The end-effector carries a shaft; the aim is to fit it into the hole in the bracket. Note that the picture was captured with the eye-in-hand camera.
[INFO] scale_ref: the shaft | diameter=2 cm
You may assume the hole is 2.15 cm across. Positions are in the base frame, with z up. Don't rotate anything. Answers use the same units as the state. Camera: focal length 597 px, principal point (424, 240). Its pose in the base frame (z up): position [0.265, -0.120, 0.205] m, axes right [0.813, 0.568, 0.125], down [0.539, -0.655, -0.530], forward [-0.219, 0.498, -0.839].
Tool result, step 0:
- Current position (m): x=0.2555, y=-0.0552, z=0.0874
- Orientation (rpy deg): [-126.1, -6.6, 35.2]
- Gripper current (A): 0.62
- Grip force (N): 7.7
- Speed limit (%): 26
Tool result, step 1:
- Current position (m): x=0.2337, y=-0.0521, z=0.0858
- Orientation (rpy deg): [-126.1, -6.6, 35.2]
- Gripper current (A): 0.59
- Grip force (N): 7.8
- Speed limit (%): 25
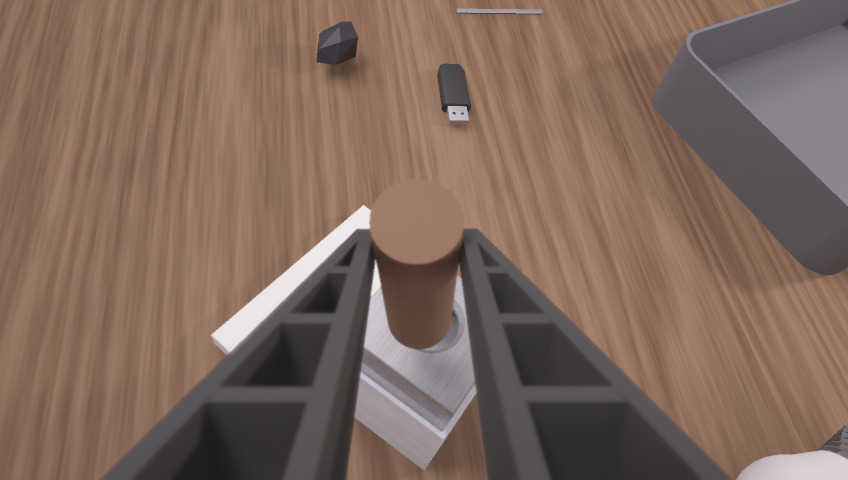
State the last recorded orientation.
[-126.1, -6.6, 35.2]
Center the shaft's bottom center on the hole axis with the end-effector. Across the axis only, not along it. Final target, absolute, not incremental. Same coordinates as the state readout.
x=0.2336, y=-0.0410, z=0.0858
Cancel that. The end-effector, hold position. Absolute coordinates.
x=0.2337, y=-0.0521, z=0.0858
